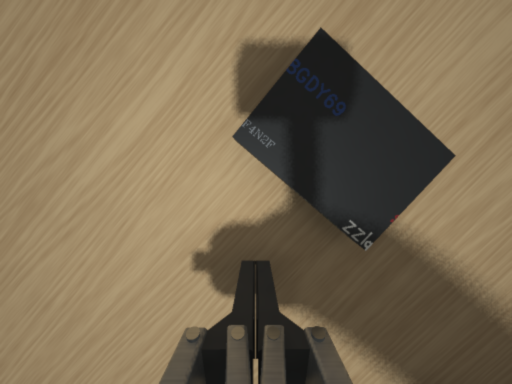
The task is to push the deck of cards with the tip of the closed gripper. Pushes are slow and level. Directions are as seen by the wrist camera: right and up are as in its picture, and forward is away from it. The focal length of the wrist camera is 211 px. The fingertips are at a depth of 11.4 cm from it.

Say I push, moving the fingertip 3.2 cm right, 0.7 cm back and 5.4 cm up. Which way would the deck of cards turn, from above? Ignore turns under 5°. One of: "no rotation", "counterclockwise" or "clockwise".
no rotation

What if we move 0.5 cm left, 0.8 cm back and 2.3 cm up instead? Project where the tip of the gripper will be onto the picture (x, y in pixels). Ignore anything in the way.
(246, 239)
